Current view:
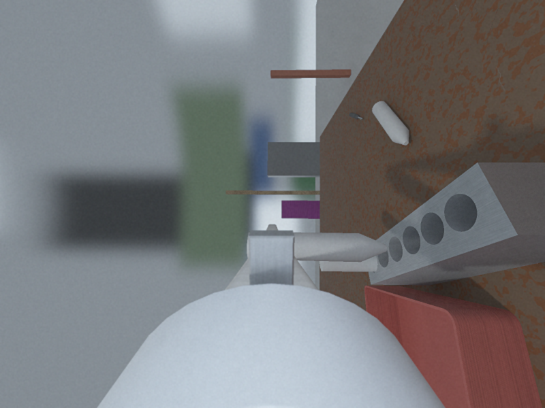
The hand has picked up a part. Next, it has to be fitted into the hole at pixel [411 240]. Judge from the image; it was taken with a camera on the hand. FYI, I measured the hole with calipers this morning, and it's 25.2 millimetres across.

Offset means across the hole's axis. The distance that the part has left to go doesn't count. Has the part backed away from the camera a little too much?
No
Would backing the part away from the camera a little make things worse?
No
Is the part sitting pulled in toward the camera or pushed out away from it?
Pulled in toward the camera, 9 mm.
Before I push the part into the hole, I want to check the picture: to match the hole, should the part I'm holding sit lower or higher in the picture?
higher
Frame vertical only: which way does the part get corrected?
Toward the top
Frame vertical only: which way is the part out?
Toward the bottom
